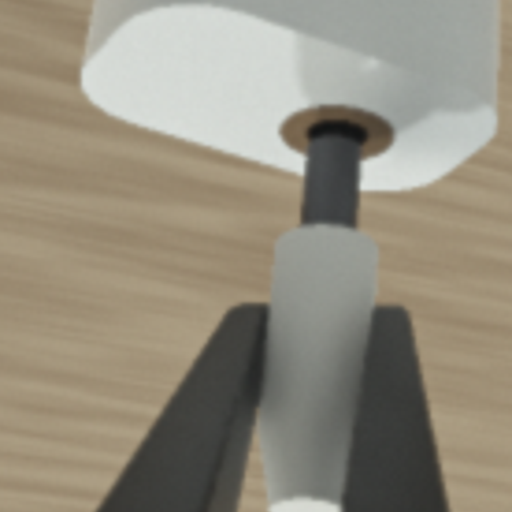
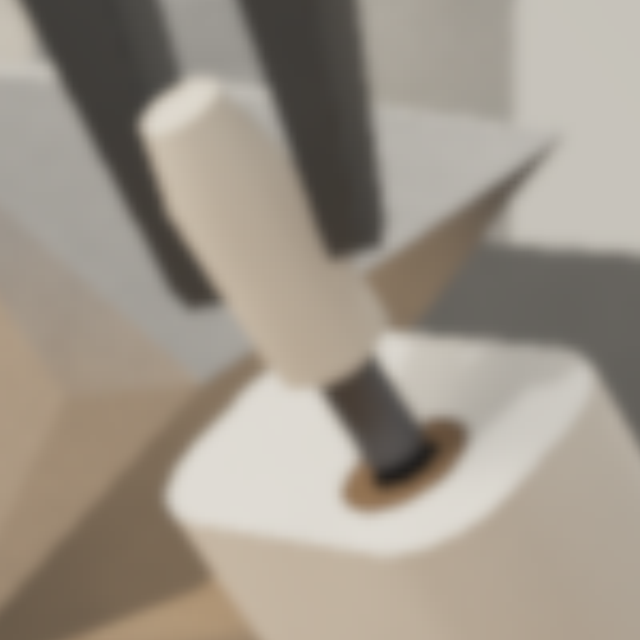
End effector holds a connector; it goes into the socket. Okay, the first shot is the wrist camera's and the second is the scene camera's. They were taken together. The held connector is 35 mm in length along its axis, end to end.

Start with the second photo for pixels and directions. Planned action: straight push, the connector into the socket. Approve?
Yes. It's lined up and straight, so guide it straight in.
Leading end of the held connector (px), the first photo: [335, 142]
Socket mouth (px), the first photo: [337, 134]
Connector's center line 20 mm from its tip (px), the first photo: [319, 341]
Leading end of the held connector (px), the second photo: [397, 453]
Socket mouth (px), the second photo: [405, 465]
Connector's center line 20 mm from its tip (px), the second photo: [276, 260]
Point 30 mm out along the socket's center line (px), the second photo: [221, 171]
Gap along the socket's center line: 1.1 mm
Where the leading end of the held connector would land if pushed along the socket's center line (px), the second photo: [404, 463]
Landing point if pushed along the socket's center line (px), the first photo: [335, 132]
